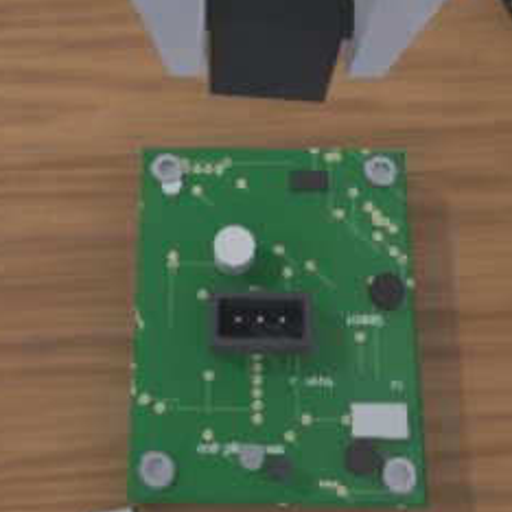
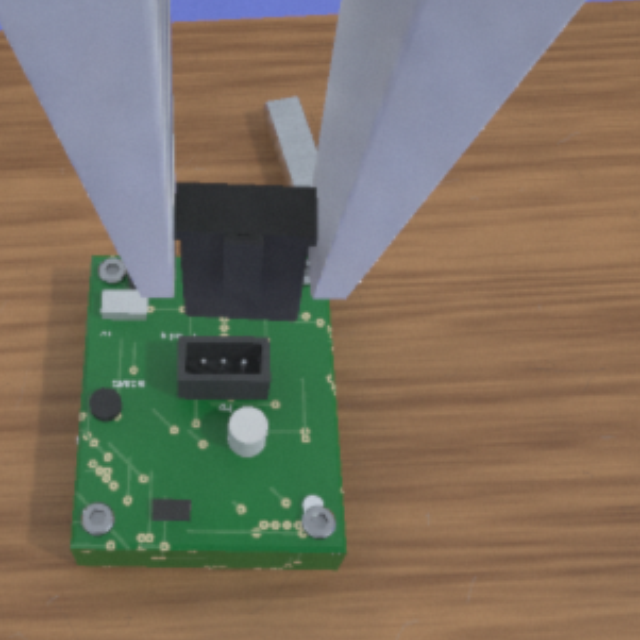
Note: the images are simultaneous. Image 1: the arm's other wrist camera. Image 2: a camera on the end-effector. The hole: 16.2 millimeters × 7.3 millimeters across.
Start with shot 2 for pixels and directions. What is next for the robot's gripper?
Turn the held object 3° counterclockwise, as seen from its upper end. Shift the held object 2.3 mm left and 20.8 mm away from the camera. Then slide it straight in.
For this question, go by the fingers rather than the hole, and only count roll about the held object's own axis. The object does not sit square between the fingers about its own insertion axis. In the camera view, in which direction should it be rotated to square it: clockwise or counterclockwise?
Counterclockwise
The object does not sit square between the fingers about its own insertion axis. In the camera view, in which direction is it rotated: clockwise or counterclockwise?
Clockwise
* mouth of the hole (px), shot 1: (260, 318)
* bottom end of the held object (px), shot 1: (267, 76)
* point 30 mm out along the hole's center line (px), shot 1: (266, 283)
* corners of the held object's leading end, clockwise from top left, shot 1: (212, 50), (326, 58), (325, 103), (208, 95)
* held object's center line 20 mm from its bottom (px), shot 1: (278, 6)
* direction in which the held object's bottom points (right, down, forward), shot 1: [0.01, 0.41, 0.91]
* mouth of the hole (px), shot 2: (223, 358)
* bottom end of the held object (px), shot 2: (241, 298)
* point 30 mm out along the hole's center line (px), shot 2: (228, 286)
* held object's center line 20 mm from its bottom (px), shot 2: (245, 217)
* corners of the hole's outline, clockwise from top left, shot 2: (185, 342), (262, 342), (263, 374), (184, 373)
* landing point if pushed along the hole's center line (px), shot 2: (228, 454)
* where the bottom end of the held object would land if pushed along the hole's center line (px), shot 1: (256, 208)
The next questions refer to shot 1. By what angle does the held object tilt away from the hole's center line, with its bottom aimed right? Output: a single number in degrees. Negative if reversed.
-1
